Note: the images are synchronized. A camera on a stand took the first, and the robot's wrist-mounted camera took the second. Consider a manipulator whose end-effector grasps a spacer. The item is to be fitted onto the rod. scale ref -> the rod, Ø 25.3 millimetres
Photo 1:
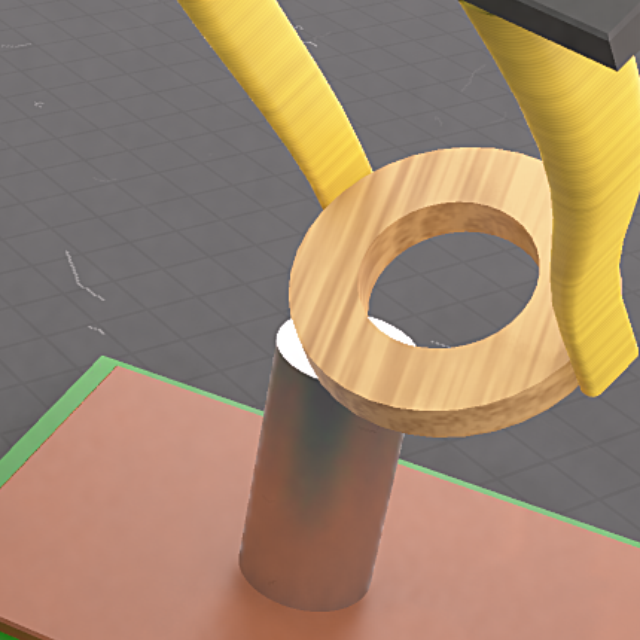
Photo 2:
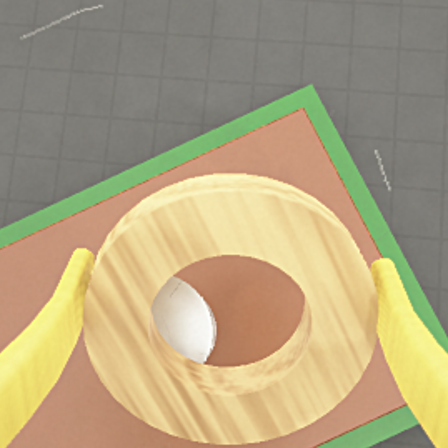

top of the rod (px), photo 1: [348, 348]
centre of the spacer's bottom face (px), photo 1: [455, 302]
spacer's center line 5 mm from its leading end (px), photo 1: [450, 285]
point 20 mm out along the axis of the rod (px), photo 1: [367, 251]
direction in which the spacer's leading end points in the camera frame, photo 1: [0.38, 0.55, 0.74]
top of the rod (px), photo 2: [153, 331]
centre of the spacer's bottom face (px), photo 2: [227, 303]
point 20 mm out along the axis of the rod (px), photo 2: [141, 332]
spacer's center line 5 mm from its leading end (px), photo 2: [228, 317]
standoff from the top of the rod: 16 mm
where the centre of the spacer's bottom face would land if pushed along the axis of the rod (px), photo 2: [227, 306]
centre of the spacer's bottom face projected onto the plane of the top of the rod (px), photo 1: [436, 382]

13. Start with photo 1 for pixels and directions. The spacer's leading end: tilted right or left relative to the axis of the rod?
right

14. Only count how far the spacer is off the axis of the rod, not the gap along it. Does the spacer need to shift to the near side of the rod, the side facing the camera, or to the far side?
far

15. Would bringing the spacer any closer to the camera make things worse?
Yes

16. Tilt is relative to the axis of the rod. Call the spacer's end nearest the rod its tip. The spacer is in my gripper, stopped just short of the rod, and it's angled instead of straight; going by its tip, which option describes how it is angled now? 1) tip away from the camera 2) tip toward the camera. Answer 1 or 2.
1

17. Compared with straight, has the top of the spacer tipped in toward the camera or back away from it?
It has tipped 29 degrees in toward the camera.

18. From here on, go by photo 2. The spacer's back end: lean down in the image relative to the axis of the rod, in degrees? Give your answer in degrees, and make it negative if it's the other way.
33

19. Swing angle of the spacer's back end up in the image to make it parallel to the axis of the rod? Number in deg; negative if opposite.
33
